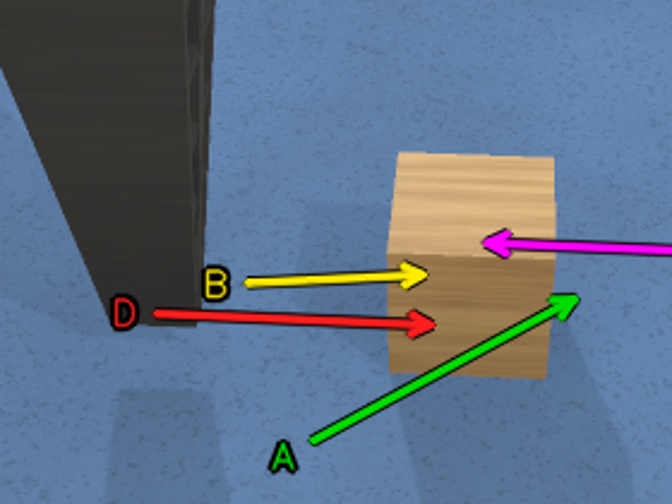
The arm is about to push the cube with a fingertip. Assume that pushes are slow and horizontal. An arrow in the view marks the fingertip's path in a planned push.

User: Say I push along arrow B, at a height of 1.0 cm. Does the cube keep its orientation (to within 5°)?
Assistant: Yes.
